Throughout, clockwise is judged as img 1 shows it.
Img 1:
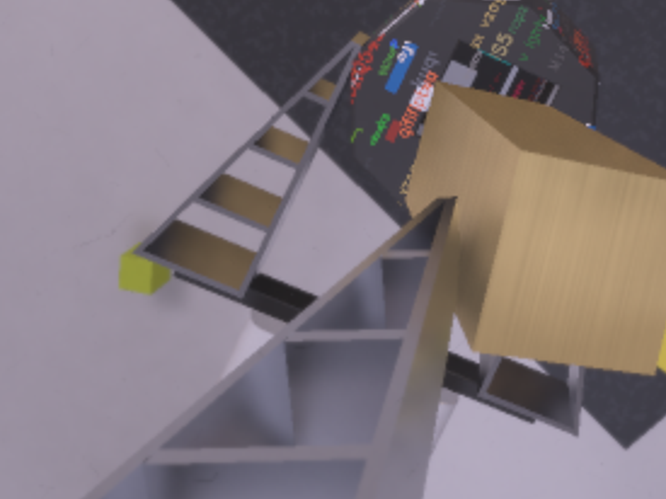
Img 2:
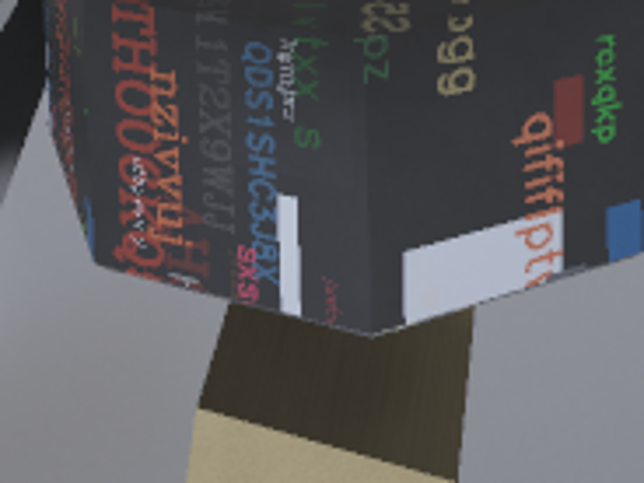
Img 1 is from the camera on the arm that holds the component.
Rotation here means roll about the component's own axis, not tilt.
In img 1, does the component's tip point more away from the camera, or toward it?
Away
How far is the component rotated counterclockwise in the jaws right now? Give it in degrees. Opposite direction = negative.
-15.9
